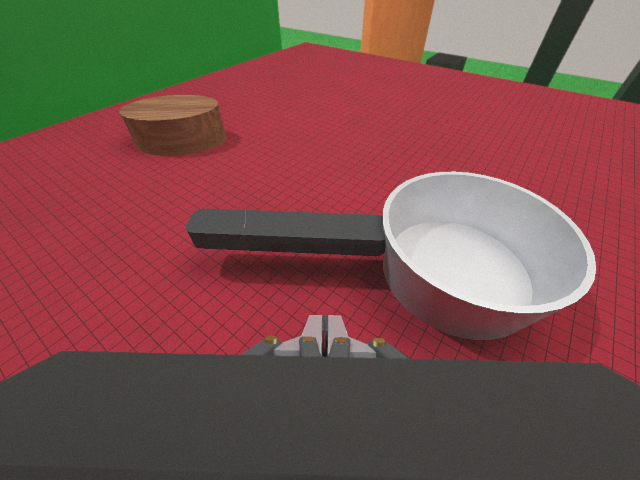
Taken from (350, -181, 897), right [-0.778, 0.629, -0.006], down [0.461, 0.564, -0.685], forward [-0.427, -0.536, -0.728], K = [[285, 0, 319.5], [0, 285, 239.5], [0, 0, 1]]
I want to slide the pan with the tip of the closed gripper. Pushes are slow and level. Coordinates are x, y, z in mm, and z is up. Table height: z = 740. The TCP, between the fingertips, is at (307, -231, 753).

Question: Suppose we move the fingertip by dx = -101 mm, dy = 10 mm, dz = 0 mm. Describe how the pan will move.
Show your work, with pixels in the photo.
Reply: The push goes from (324, 335) to (451, 254).
In the photo, it goes mostly right.
The center of mass is at (446, 254).
The push's line passes through the center of mass.
Pushing right, through the center of mass, slides it with almost no turn.
Answer: It slides along with almost no turn.

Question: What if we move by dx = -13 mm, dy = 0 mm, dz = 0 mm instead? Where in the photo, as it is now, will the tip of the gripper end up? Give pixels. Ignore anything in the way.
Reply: (342, 321)

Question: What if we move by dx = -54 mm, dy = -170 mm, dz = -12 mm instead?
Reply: (255, 175)

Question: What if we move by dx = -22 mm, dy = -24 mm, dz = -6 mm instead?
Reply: (327, 290)
